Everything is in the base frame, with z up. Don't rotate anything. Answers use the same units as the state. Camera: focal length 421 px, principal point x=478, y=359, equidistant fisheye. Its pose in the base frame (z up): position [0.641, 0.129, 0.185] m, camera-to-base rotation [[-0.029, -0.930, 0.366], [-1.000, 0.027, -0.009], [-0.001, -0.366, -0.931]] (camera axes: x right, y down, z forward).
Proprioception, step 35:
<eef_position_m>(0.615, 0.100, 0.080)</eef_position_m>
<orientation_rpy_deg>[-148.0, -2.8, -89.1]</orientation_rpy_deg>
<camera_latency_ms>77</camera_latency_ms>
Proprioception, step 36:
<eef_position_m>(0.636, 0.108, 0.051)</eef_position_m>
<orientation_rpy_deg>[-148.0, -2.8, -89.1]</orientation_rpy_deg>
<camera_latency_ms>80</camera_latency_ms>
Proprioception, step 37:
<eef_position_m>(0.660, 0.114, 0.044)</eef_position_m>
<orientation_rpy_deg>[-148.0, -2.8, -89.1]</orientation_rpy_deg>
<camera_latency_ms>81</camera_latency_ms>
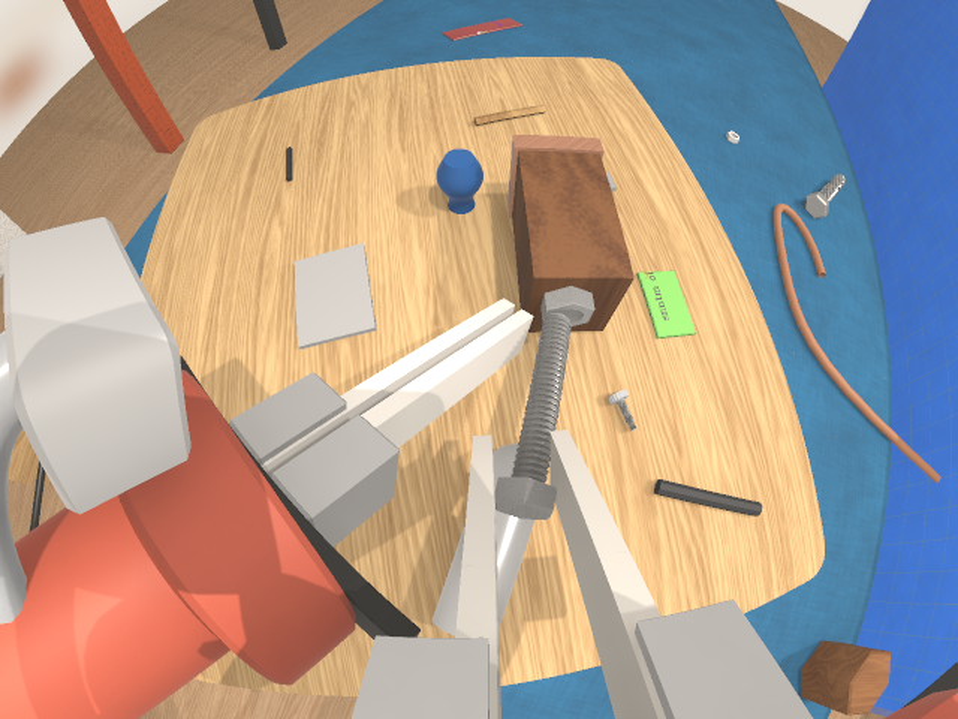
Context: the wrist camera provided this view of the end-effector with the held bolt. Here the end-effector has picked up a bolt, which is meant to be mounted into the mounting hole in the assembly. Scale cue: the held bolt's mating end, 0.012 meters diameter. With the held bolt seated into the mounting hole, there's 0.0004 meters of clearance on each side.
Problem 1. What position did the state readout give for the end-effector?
(0.660, 0.114, 0.044)

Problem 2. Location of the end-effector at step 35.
(0.615, 0.100, 0.080)
